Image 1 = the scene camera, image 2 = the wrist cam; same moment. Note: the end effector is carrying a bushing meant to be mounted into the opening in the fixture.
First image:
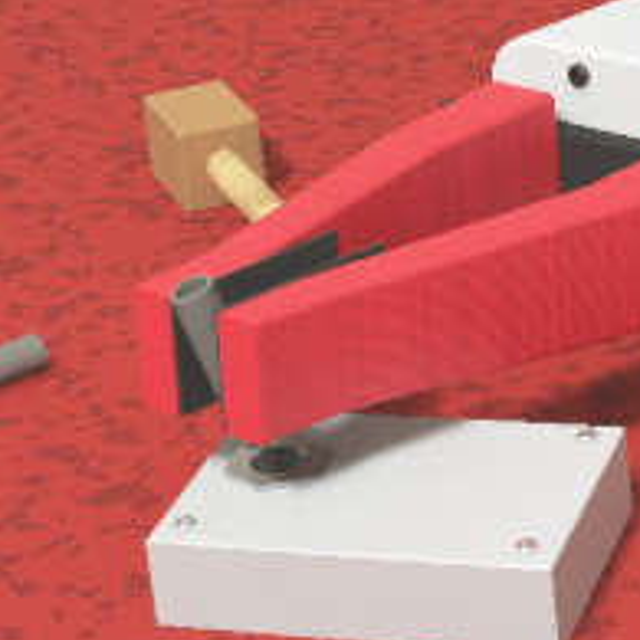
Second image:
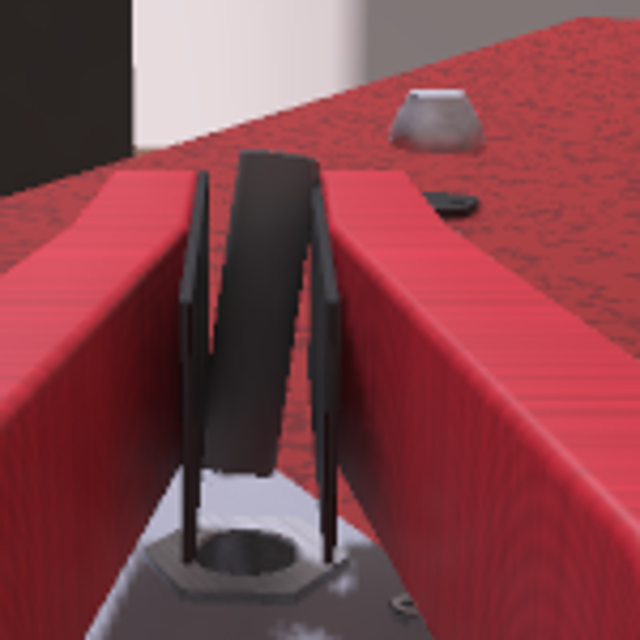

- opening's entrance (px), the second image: (246, 551)
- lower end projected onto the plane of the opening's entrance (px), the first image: (266, 470)
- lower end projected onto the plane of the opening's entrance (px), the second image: (234, 534)
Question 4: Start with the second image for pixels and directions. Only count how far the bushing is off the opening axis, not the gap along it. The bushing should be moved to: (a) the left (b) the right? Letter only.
b
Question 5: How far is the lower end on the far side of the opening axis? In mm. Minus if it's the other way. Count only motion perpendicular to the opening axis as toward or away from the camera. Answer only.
4.1
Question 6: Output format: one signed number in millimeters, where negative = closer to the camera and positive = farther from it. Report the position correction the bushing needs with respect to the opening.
-4.1
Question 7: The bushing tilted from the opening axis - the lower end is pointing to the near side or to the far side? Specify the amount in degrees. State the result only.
14.4 deg to the near side
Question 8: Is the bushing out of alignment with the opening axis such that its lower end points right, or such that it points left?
left
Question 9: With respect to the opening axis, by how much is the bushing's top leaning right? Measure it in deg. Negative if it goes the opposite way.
8.4
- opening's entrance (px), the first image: (278, 459)
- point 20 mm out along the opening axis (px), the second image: (245, 357)
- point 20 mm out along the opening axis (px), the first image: (265, 358)
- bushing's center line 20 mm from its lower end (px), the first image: (217, 343)
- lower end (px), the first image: (262, 434)
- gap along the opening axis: 7.1 mm
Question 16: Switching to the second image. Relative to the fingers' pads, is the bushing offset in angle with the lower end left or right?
left
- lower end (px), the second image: (234, 469)
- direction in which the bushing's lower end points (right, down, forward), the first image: [0.41, 0.84, 0.37]
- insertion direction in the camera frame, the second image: [0.00, 0.98, 0.22]
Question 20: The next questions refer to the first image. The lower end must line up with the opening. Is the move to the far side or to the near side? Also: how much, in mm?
3.6 mm to the far side
